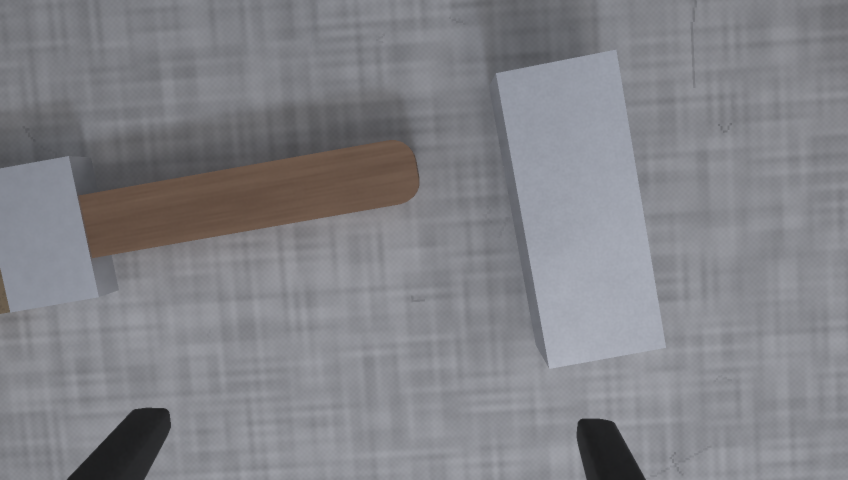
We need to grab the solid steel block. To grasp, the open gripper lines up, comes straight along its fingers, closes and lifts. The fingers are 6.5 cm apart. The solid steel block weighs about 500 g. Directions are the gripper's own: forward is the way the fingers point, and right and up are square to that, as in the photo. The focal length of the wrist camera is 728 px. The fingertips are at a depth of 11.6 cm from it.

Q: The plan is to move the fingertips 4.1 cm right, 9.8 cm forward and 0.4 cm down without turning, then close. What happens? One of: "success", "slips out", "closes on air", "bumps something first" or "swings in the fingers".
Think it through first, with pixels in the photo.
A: Open fingertips: (433, 238) and (660, 242)
Their height above the table: 0.6 cm
Way in: clear.
The fingers overlap it by 2.3 cm from their tips.
Width at the pads: 3.1 cm
Once gripped, the pads press on it about 5° from head-on.
Weight: about 500 g
Center of mass: (572, 210)
The pads can hold that.
Answer: success
